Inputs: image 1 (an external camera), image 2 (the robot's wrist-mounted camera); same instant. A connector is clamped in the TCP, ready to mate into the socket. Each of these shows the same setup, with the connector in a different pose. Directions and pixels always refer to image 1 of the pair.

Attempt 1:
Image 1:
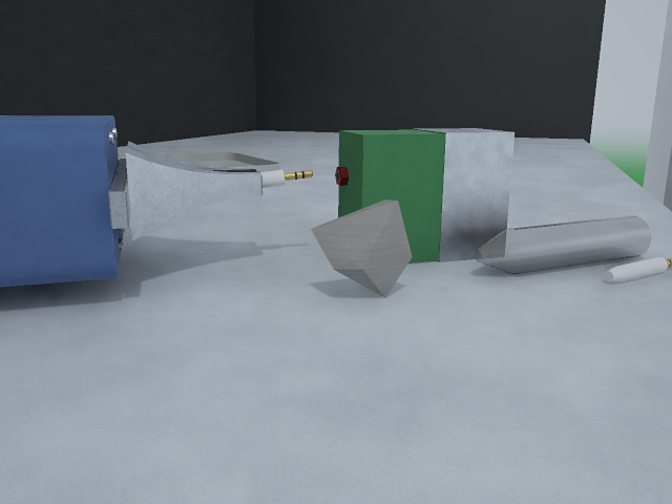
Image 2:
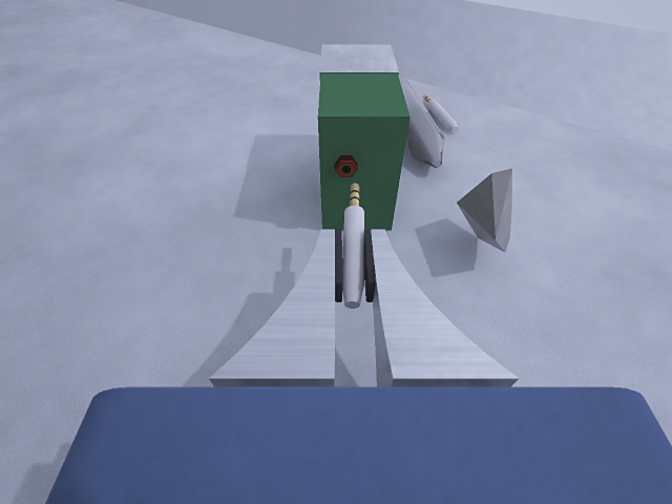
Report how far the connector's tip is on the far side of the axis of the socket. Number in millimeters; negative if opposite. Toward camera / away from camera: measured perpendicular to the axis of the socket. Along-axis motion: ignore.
-3.4

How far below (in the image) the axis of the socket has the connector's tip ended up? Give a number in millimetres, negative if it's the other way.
-1.7

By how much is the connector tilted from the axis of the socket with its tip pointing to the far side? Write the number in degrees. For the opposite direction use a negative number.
-3

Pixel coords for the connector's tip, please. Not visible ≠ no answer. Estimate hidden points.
(312,173)

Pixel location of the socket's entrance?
(337,176)

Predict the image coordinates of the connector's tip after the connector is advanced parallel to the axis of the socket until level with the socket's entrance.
(339,172)

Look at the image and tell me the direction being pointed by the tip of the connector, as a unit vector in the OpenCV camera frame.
[0.96, -0.16, 0.22]

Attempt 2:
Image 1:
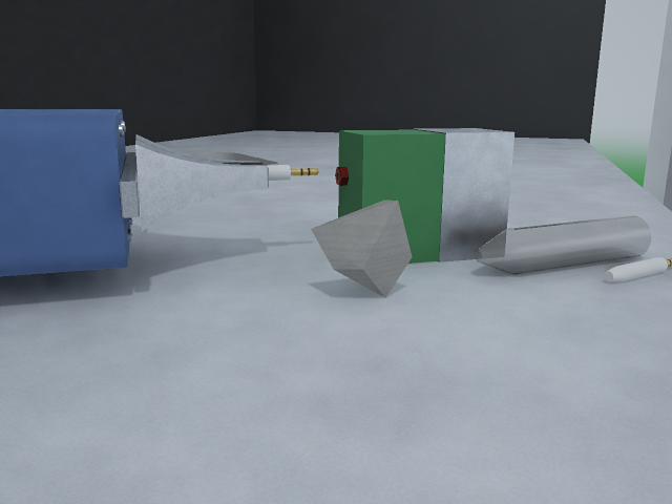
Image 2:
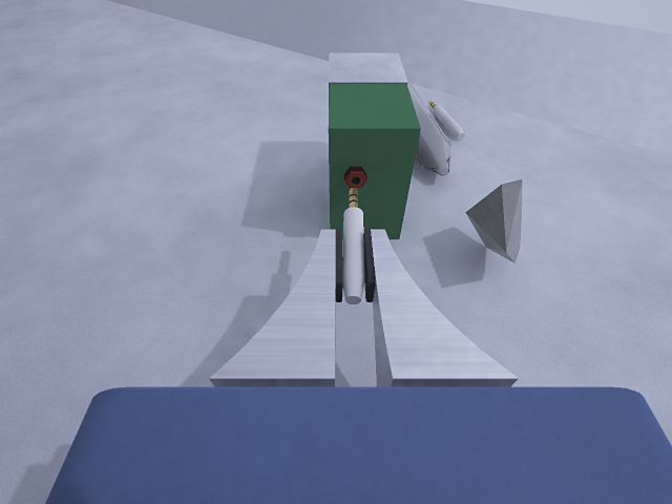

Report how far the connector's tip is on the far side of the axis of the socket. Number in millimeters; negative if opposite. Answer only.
1.0

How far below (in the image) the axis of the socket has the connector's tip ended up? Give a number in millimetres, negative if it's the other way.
-2.6

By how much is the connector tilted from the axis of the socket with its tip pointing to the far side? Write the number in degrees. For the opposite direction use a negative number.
-2

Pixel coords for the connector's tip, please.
(317,171)

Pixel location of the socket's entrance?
(337,176)

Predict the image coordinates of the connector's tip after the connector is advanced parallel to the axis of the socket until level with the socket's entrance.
(336,171)

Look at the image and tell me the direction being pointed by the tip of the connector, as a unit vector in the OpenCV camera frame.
[0.96, -0.06, 0.26]

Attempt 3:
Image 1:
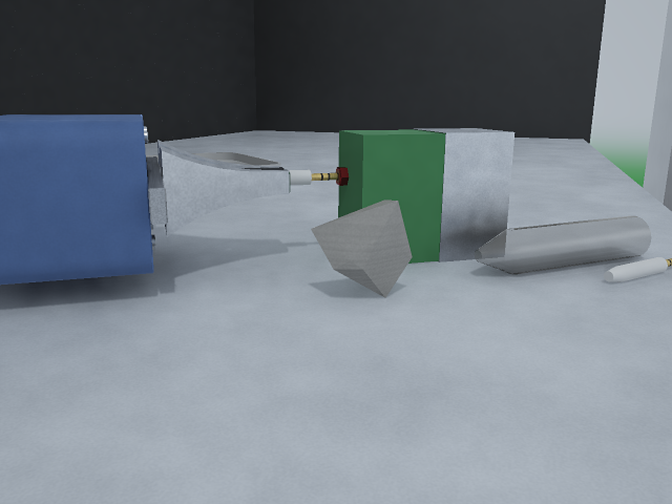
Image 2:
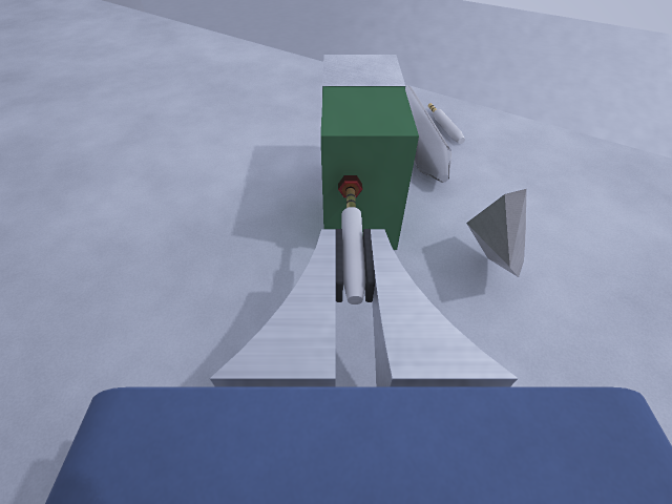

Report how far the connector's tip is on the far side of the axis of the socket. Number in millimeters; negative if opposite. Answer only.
0.0

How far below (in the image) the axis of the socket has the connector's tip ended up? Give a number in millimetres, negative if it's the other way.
0.0

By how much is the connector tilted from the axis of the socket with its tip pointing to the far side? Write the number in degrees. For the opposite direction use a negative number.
0

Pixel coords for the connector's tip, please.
(337,176)

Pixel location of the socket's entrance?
(337,176)

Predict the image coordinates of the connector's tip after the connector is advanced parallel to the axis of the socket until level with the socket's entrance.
(337,176)

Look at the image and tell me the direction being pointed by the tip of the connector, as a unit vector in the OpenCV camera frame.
[0.95, -0.07, 0.29]

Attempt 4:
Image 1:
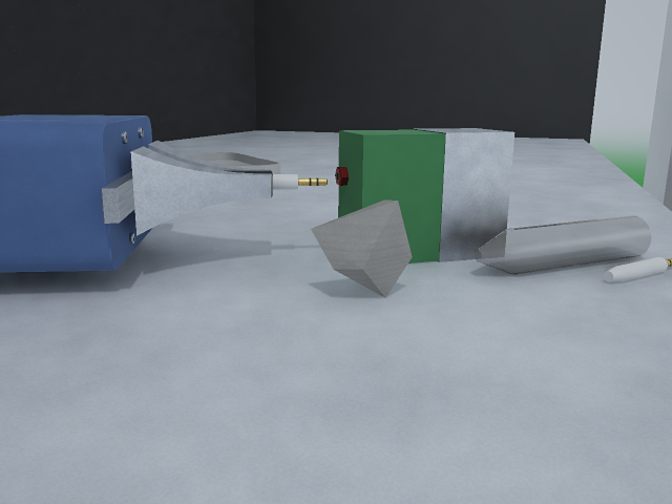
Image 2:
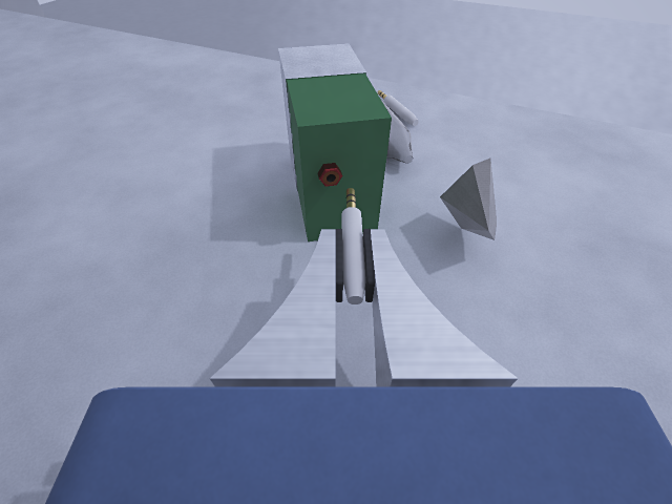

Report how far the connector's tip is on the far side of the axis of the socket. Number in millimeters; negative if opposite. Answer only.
-6.1

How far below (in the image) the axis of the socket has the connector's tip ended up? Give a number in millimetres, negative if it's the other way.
2.5

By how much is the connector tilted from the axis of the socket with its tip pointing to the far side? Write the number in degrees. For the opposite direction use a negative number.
-11

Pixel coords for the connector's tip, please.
(327,181)

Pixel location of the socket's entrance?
(337,176)

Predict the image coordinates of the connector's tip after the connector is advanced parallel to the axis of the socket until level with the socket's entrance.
(341,181)

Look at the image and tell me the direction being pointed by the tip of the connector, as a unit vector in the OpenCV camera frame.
[0.99, -0.01, 0.12]

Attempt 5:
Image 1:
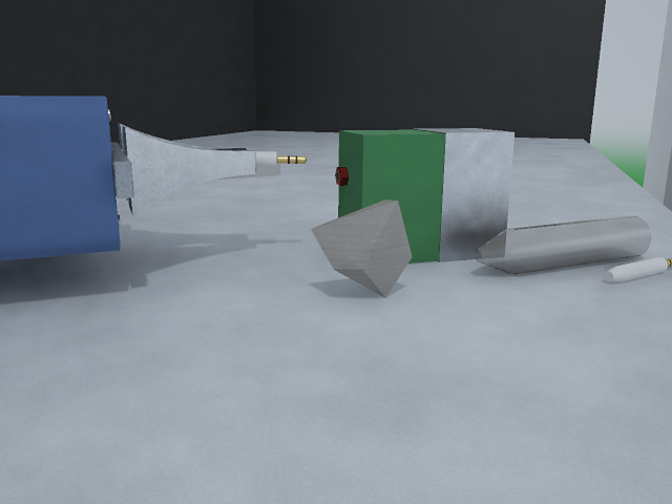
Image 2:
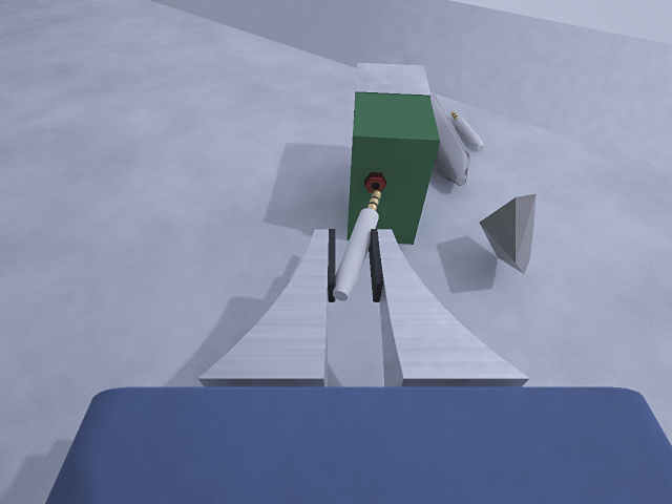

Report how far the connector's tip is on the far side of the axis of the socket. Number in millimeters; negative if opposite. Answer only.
-0.9

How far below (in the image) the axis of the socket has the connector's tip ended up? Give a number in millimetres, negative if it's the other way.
-8.2

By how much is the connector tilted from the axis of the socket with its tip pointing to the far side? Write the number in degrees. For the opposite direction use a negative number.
-12

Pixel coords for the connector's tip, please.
(306,160)

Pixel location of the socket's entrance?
(337,176)

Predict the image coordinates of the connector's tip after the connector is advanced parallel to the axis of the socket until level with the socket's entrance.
(337,159)

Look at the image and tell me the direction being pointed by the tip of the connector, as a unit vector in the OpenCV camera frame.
[1.00, 0.00, 0.09]
